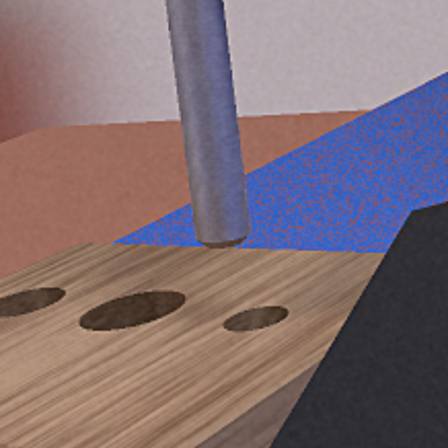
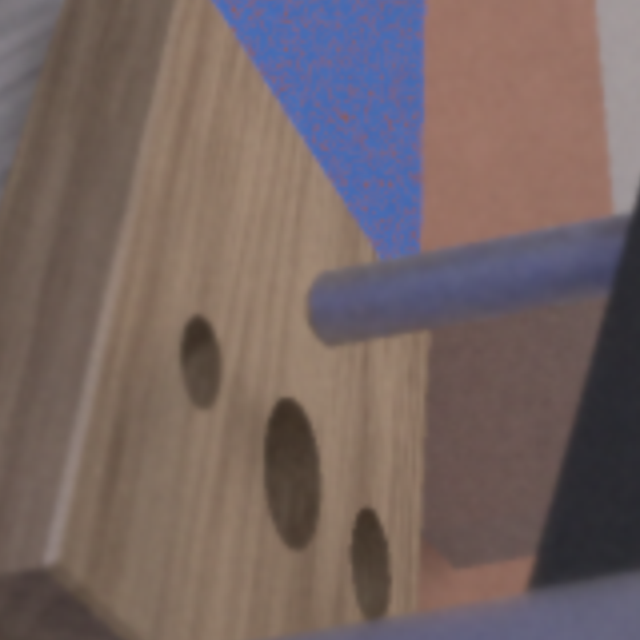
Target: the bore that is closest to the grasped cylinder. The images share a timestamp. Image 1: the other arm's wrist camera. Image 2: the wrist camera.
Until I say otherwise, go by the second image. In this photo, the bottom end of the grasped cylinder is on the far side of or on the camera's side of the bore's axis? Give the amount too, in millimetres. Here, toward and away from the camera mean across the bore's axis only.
far side, 2 mm
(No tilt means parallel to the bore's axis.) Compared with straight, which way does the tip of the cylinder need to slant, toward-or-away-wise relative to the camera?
Toward the camera
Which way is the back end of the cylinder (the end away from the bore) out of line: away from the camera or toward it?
Toward it
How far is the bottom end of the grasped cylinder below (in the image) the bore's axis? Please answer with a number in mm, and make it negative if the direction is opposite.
-2
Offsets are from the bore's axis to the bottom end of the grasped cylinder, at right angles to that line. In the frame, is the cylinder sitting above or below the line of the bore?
Above
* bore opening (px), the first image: (256, 318)
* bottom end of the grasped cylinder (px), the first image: (224, 243)
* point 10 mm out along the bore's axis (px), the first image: (240, 239)
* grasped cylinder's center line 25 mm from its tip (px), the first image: (198, 30)
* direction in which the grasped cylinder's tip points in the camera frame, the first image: [0.09, 0.98, 0.18]
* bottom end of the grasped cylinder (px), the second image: (316, 311)
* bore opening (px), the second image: (201, 362)
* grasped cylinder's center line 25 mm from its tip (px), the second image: (586, 260)
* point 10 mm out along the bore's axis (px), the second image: (308, 340)
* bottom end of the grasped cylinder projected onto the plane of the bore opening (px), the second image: (206, 334)
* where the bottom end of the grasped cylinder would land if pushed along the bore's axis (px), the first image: (241, 327)
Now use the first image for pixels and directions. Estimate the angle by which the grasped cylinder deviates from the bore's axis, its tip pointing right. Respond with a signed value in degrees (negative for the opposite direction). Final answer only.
-4
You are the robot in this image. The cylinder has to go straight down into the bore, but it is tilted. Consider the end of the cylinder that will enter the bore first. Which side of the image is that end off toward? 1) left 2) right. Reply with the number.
1
